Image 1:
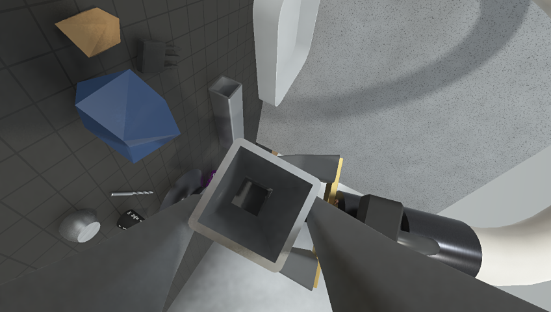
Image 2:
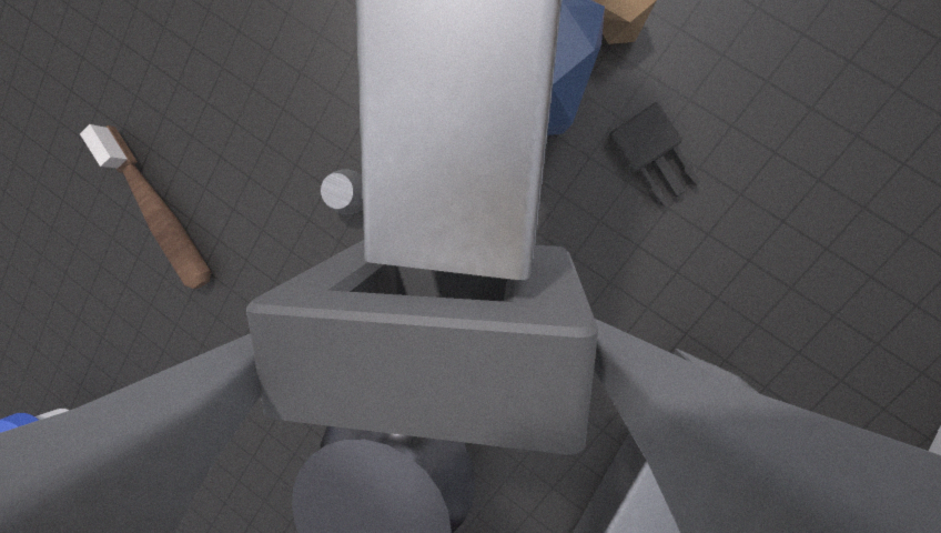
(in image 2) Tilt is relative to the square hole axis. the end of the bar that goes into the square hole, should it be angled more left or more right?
right
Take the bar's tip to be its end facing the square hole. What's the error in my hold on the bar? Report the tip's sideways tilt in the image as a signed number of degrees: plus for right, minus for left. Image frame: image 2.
-2°
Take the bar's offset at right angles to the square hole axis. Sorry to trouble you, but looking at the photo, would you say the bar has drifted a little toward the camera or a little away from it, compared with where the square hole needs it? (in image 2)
toward
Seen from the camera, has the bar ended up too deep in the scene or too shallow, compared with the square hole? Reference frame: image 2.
Too shallow
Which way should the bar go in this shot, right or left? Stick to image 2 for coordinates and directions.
It should go left.
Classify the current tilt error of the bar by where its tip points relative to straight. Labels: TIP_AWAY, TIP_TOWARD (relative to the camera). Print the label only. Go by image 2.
TIP_AWAY
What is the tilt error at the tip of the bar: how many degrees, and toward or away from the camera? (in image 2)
2° away from the camera
